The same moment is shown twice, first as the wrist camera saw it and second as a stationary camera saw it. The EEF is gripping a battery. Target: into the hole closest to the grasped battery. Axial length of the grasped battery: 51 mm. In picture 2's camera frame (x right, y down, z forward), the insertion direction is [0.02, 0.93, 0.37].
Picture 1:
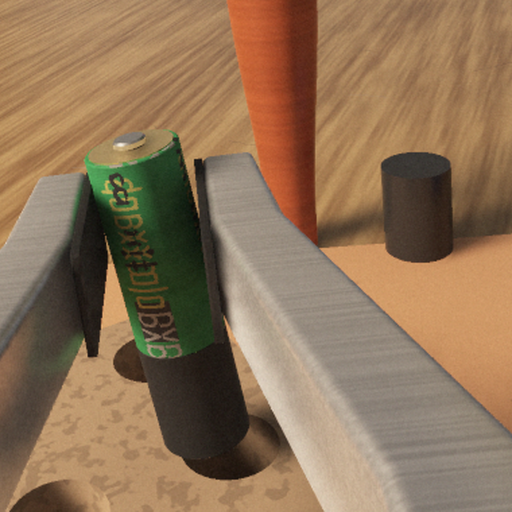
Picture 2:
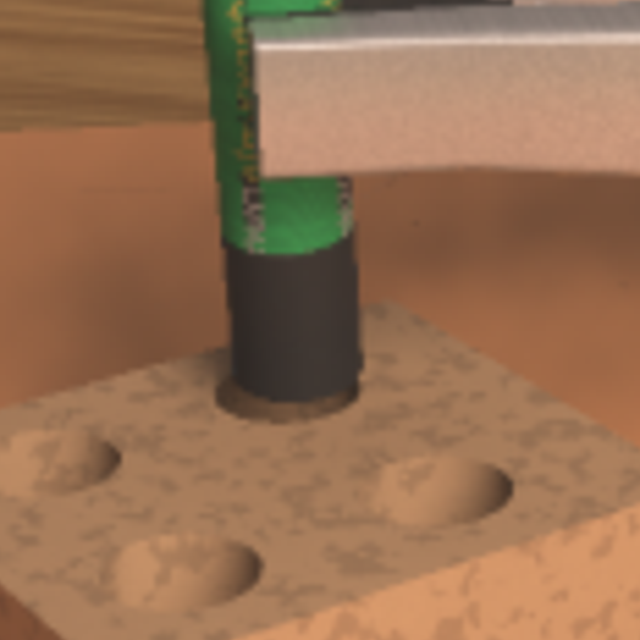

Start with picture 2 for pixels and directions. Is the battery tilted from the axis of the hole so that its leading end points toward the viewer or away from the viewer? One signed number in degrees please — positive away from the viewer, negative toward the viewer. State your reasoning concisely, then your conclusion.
Leading end at [298, 371]
20 mm back along its center line: [286, 210]
If it were straight, that would be at [290, 201]
The difference has a component of 7.7 px toward the viewer
At about 3.48 px/mm, that's 7.7 / 3.48 = 2.2 mm
Its tail end leans asin(2.2 / 20) = 6° that way, so its leading end points away from the viewer
=> 6

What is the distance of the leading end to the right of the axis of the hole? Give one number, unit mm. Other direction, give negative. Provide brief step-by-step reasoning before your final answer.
Leading end at [298, 371], hole at [287, 391]
Gap along the axis ≈ 3.9 mm
Pushed straight in, it lands at [300, 403]
Its miss has a component of 12.0 px to the right
Scale that way ≈ 9.1 px/mm
Offset = 12.0 / 9.1 = 1.3 mm
=> 1.3

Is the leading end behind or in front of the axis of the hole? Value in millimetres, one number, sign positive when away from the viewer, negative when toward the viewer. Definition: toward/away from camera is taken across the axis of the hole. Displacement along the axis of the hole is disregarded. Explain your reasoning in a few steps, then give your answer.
Picture 2: leading end at [298, 371], hole at [287, 391]
Picture 1: leading end at [206, 430], hole at [229, 444]
Let g be the gap along the axis, d the offset away from picture 2's camera, and s the offset to the right in picture 2
s ≈ 1.3 mm
In picture 2 it looks 2.2 mm out along the axis: 0.91 g + 0.42 d = 2.2
In picture 1 it looks -3.4 mm across the axis (right is positive): 0.99 d - 0.1 s = -3.4
Solving: g = 3.9 mm, d = -3.3 mm
=> -3.3

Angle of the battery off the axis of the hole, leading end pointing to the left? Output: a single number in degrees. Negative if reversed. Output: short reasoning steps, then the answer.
Leading end at [298, 371]
20 mm back along its center line: [286, 210]
If it were straight, that would be at [290, 201]
The difference has a component of 4.6 px to the left
At about 9.39 px/mm, that's 4.6 / 9.39 = 0.5 mm
Its tail end leans asin(0.5 / 20) = 1° that way, so its leading end points to the right
=> -1
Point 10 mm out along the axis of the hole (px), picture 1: [223, 393]
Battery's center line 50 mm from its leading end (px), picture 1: [130, 145]
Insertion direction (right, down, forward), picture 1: [0.14, 0.94, 0.31]
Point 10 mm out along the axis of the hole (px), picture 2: [283, 308]
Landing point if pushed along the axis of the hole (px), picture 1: [209, 451]

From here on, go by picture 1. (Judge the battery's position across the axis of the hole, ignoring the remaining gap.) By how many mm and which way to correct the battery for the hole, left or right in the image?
3.4 mm right

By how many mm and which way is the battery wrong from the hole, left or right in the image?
3.4 mm left
